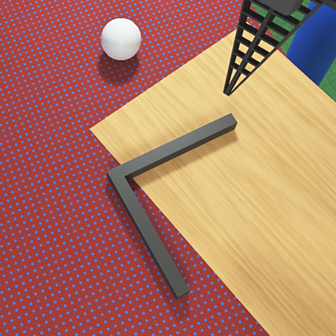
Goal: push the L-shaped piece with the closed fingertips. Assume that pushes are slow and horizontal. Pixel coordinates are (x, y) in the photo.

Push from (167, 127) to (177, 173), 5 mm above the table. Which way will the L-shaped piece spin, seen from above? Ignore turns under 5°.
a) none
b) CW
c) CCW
b
